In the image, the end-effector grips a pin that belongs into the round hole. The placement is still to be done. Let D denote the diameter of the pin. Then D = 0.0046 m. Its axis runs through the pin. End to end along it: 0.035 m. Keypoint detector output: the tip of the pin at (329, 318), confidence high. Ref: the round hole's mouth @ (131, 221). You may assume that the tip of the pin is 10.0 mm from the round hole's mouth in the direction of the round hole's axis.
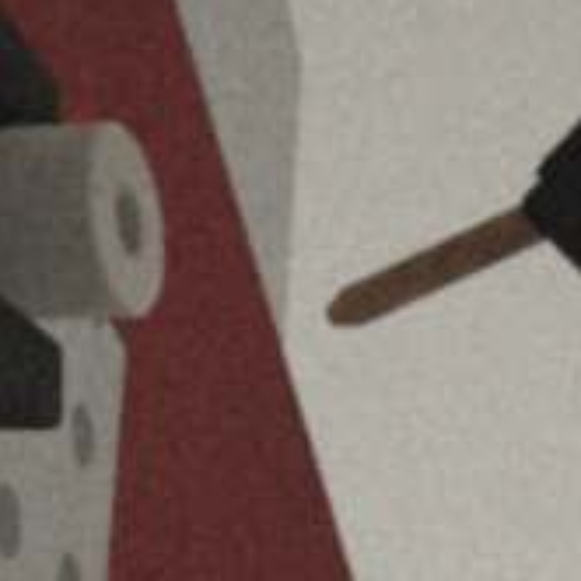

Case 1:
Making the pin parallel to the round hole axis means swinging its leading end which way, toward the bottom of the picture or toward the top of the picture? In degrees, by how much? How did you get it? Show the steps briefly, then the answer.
Leading end at (329, 318)
20 mm back along its center line: (491, 242)
If it were straight, that would be at (506, 310)
The difference has a component of 69.3 px toward the top of the picture
At about 9.61 px/mm, that's 69.3 / 9.61 = 7.2 mm
Its rear end leans asin(7.2 / 20) = 21° that way, so its leading end points toward the bottom of the picture
=> 21° up
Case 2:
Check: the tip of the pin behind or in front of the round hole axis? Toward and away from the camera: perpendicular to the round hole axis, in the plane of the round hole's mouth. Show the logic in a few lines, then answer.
Leading end at (329, 318), round hole at (131, 221)
Gap along the axis ≈ 10.0 mm
Pushed straight in, it lands at (243, 321)
Its miss has a component of 98.5 px away from the viewer
Scale that way ≈ 3.29 px/mm
Offset = 98.5 / 3.29 = 29.9 mm
=> behind
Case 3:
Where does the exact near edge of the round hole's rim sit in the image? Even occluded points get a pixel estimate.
(118, 220)
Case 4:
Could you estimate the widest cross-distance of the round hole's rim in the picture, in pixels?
72
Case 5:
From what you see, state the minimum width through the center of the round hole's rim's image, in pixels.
25
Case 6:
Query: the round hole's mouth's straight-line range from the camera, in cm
12.8 cm
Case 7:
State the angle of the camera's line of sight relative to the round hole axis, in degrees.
69
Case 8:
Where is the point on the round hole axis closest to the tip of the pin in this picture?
(239, 215)
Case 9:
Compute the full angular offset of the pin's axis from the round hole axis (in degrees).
21
